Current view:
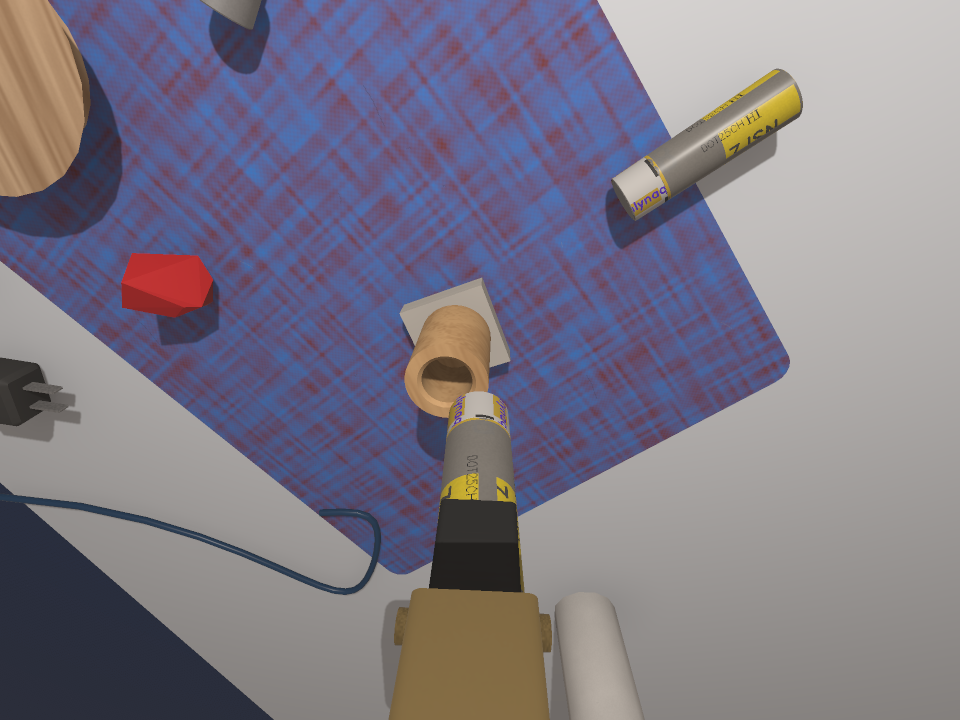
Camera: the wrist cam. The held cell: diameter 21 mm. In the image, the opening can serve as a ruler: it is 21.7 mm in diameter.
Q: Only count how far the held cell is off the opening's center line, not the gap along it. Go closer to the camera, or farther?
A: Farther.

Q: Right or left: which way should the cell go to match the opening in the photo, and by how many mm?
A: Left, 14 mm

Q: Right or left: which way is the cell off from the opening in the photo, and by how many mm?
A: Right, 14 mm

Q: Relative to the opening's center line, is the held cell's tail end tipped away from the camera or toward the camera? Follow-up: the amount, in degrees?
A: 1° away

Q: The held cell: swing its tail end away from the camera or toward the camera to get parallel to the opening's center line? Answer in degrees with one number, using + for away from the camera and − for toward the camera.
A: -1

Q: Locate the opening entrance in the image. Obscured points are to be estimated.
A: (446, 382)

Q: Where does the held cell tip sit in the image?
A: (478, 415)

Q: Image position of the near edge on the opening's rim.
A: (449, 360)

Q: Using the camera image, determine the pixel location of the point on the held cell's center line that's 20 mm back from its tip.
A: (478, 453)

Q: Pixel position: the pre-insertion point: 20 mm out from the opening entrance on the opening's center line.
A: (440, 409)

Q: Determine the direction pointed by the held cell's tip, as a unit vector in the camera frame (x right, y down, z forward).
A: [0.00, -0.49, 0.87]

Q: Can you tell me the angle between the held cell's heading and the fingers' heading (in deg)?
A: 2

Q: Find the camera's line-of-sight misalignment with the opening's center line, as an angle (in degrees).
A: 31

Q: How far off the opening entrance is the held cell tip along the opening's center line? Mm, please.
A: 30 mm

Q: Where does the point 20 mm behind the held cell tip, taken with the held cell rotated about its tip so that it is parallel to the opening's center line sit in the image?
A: (475, 452)

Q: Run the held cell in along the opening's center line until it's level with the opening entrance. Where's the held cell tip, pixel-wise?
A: (481, 373)
